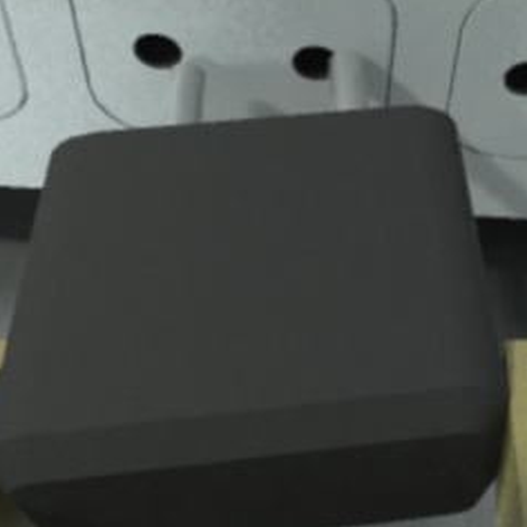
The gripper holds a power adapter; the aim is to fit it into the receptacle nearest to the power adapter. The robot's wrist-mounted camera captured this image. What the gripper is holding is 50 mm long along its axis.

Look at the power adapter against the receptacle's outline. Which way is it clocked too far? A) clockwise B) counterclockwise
B
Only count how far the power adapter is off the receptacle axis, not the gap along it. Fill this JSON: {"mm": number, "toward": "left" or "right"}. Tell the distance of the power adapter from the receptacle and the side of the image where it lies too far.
{"mm": 3.7, "toward": "right"}
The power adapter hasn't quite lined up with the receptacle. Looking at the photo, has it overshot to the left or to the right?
It has overshot to the right.
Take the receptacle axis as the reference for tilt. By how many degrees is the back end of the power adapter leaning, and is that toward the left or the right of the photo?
6.9°, toward the right.
